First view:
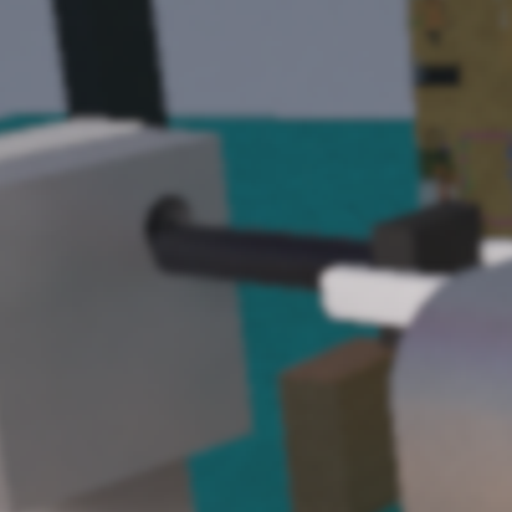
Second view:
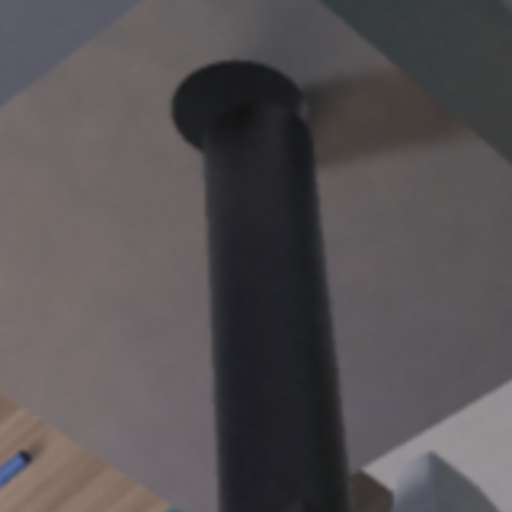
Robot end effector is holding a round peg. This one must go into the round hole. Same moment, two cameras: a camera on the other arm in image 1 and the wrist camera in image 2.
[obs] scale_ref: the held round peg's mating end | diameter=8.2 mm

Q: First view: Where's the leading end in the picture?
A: [170, 248]
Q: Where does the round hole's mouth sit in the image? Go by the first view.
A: [170, 227]
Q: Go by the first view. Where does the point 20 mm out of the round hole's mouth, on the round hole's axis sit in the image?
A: [255, 239]
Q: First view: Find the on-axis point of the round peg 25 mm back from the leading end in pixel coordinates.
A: [293, 260]
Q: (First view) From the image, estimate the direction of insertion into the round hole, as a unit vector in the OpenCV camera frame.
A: [-0.69, -0.23, 0.68]
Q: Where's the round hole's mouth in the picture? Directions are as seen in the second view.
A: [239, 112]
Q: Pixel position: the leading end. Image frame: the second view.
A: [258, 146]
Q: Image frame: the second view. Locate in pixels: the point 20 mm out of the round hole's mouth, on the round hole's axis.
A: [223, 309]
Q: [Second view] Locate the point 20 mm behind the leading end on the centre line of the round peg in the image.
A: [272, 327]
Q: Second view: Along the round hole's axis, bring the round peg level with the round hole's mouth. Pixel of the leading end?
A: [258, 140]
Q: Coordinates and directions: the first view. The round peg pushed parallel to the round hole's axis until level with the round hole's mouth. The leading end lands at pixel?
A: [168, 247]
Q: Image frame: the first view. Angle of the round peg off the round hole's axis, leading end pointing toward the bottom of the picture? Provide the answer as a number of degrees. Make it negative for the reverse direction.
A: 2
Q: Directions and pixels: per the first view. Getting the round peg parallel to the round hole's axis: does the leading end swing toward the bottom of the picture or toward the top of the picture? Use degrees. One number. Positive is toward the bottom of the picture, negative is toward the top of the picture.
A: -2
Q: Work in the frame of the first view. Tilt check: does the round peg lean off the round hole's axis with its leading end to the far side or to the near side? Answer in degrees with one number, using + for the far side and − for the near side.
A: -7
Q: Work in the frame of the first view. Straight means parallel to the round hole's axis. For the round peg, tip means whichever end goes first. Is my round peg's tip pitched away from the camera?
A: No.
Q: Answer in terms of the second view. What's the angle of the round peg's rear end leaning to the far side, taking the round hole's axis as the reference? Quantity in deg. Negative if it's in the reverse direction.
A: -5
